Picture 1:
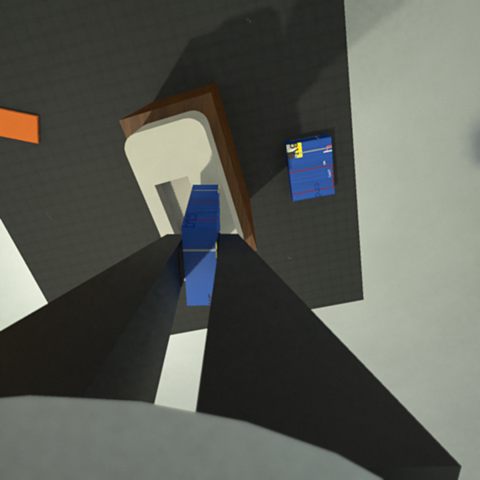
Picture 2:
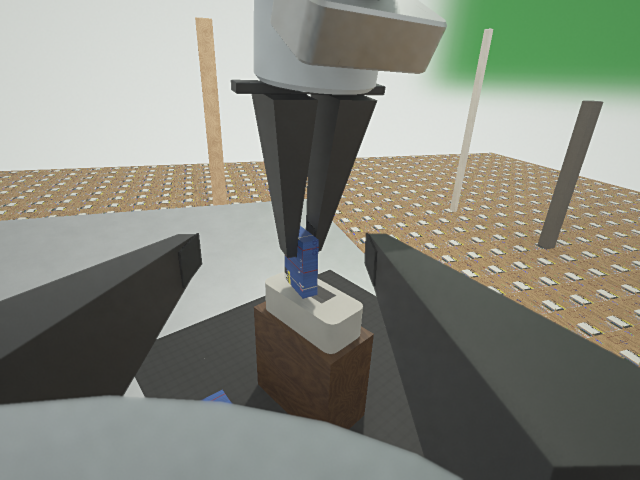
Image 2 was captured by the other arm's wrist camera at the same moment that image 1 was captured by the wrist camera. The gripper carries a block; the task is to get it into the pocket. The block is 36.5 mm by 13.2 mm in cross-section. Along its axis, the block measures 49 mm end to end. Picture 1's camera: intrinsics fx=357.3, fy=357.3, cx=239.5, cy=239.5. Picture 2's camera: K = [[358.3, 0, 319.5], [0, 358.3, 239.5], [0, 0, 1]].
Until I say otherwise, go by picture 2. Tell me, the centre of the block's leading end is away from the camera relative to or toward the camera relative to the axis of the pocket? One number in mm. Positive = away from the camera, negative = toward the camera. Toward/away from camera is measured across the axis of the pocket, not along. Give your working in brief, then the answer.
Picture 2: leading end at (300, 286), pocket at (312, 289)
Picture 1: leading end at (207, 218), pocket at (184, 216)
Let g be the gap along the axis, d the offset away from picture 2's camera, and s the offset to the right in picture 2
s ≈ -10.5 mm
In picture 2 it looks 2.5 mm out along the axis: 0.84 g + 0.54 d + 0.01 s = 2.5
In picture 1 it looks -2.3 mm out along the axis: 0.41 g + 0.9 d - 0.14 s = -2.3
Solving: g = 8.2 mm, d = -7.9 mm
Answer: -7.9
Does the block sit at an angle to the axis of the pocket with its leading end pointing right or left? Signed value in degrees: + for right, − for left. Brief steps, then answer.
Leading end at (300, 286)
30 mm back along its center line: (300, 254)
If it were straight, that would be at (300, 254)
The difference has a component of 0.3 px left
At about 1.23 px/mm, that's 0.3 / 1.23 = 0.2 mm
Its tail end leans asin(0.2 / 30) = 0° that way
Answer: 0
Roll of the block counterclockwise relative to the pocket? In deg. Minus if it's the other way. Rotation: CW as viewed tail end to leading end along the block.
-16
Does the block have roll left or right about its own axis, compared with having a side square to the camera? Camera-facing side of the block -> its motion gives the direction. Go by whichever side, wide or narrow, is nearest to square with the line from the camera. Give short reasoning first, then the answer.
Across its leading end, its midline runs from (293, 288) to (307, 284)
Square to the camera, that would run from (292, 286) to (308, 286)
So it's rolled about 26° right
Answer: right
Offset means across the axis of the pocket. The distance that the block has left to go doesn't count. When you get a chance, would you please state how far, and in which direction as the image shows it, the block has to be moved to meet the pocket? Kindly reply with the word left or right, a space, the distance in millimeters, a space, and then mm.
right 10.5 mm
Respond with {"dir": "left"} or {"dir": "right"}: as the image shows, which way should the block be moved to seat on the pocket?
{"dir": "right"}
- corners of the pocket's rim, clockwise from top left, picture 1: (154, 185), (187, 175), (212, 244), (181, 252)
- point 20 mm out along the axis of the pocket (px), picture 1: (179, 232)
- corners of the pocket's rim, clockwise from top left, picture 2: (289, 283), (304, 277), (336, 295), (321, 303)
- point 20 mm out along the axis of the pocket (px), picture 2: (313, 269)
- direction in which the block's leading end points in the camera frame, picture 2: [-0.02, 0.91, 0.41]
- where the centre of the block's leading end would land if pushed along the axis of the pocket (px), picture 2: (300, 294)
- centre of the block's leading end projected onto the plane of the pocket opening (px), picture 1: (208, 212)
